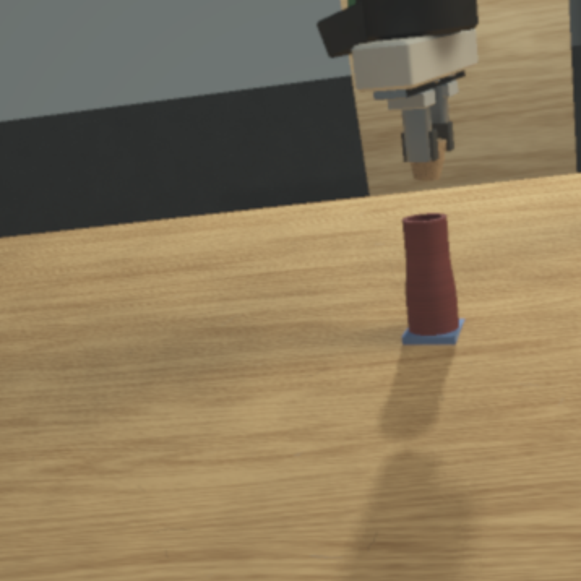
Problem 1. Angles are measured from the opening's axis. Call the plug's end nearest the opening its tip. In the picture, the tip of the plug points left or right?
left
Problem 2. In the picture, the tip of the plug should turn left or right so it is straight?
right
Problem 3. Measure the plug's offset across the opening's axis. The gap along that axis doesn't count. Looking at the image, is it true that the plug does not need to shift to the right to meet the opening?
Yes
